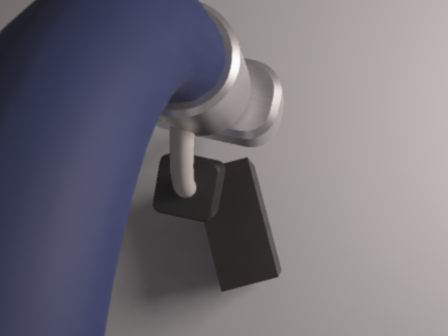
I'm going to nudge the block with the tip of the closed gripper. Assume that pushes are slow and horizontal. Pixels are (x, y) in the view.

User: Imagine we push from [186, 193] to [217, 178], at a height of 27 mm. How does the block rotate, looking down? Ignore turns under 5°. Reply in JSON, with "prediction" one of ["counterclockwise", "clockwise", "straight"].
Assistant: {"prediction": "clockwise"}
